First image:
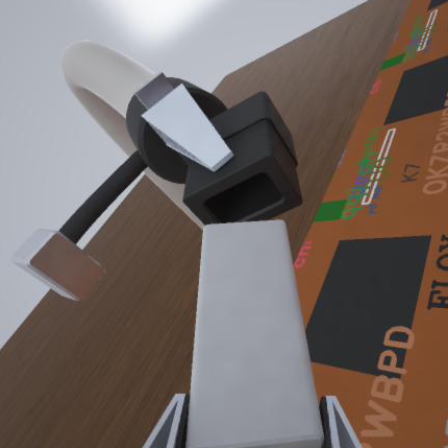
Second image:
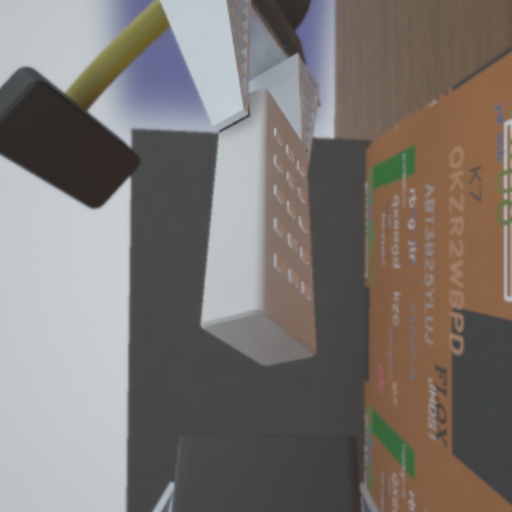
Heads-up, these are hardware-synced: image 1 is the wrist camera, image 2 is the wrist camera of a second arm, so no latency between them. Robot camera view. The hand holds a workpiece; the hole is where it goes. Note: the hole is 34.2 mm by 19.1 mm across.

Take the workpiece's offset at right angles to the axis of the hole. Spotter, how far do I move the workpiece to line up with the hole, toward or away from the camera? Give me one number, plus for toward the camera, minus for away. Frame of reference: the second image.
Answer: +2.0 mm

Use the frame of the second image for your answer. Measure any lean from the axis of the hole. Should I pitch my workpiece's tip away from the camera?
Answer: Yes.

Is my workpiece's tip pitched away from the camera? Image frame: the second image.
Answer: No.

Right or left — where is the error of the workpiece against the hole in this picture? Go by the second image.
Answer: Left

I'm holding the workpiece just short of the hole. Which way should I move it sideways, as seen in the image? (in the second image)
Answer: Right.

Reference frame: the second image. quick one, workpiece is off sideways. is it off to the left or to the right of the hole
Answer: to the left
